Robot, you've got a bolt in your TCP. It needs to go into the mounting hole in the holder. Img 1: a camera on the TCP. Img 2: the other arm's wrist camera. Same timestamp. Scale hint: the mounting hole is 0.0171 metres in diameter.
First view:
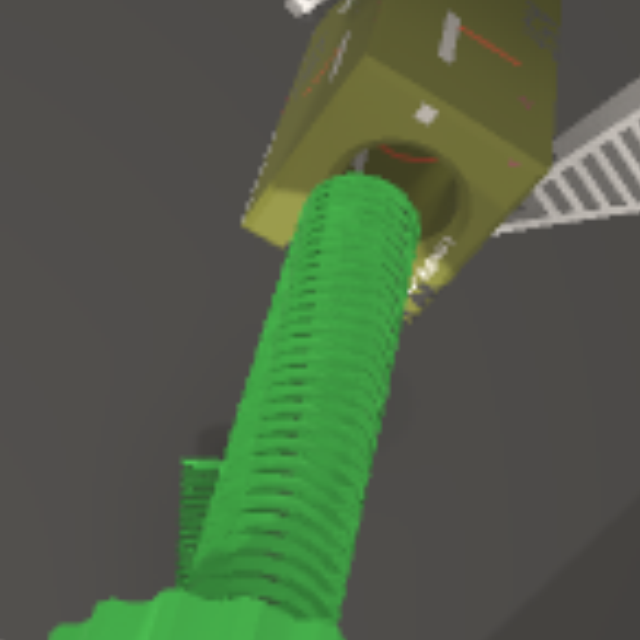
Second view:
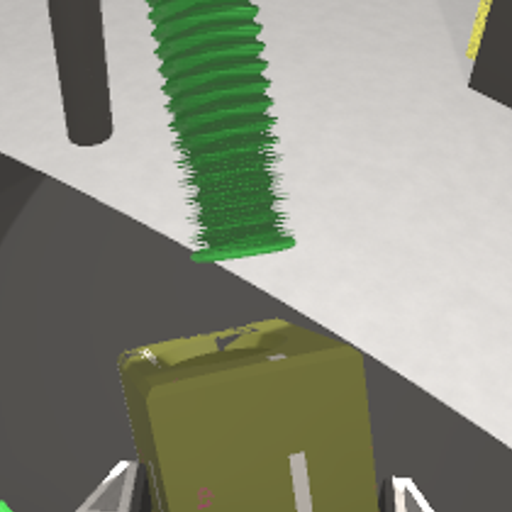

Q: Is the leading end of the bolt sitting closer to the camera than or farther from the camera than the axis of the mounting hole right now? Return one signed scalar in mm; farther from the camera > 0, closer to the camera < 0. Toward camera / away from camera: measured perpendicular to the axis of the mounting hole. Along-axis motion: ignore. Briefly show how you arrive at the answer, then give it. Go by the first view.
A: The first view: tip at (361, 220), mounting hole at (397, 201)
The second view: tip at (244, 253), mounting hole at (219, 348)
Let g be the gap along the axis, d the offset away from the first view's camera, and s the offset to the right in the first view
s ≈ -4.2 mm
In the first view it looks 3.6 mm out along the axis: 0.54 g + 0.84 d + 0.02 s = 3.6
In the second view it looks 13.3 mm out along the axis: 0.98 g + 0.15 d - 0.1 s = 13.3
Solving: g = 13.8 mm, d = -4.5 mm
Answer: -4.5
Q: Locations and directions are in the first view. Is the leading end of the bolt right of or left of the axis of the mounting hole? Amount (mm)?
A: Left, 4.2 mm
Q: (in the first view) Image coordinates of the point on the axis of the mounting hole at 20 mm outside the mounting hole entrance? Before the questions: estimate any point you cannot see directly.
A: (379, 279)
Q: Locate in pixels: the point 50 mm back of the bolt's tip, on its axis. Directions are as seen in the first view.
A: (296, 469)
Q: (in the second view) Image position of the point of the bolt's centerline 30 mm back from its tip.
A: (211, 56)
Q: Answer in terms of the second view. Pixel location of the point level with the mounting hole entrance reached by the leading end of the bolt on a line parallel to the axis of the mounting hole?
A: (259, 343)
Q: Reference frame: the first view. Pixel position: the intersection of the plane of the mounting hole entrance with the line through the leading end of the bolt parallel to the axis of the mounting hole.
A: (374, 168)
